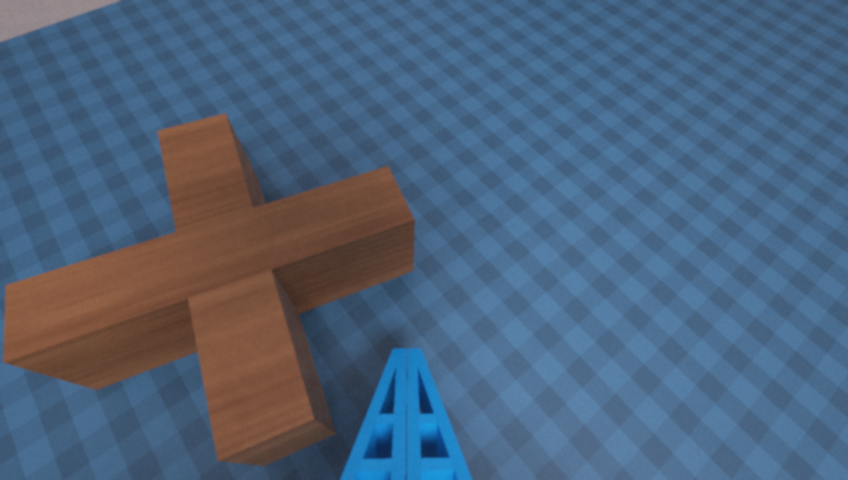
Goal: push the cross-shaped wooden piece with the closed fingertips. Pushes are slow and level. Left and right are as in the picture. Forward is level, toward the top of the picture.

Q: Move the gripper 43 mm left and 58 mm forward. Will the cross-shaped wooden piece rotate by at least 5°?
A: Yes.

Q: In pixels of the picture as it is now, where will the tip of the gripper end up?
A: (282, 186)

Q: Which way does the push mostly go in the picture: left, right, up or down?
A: up

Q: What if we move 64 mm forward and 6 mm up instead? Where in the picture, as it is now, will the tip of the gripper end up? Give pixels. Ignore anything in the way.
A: (410, 163)

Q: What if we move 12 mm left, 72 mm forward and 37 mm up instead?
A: (369, 69)

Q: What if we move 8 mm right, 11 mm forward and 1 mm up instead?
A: (435, 320)

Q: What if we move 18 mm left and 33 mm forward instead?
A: (350, 254)
